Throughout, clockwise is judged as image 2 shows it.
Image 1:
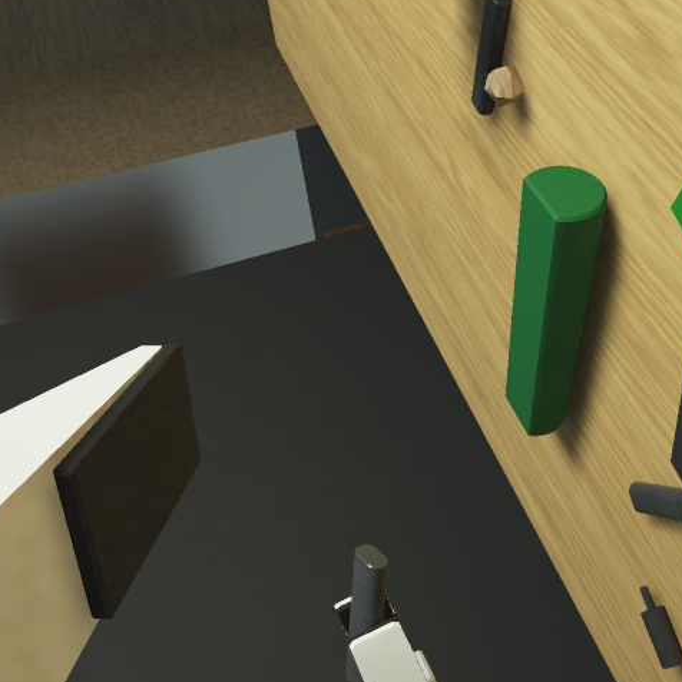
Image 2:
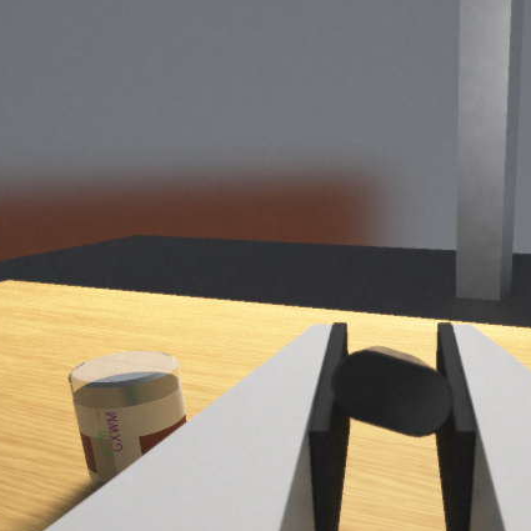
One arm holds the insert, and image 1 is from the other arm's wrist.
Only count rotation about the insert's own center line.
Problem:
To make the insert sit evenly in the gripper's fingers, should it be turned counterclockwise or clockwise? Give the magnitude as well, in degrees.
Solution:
17.0° counterclockwise
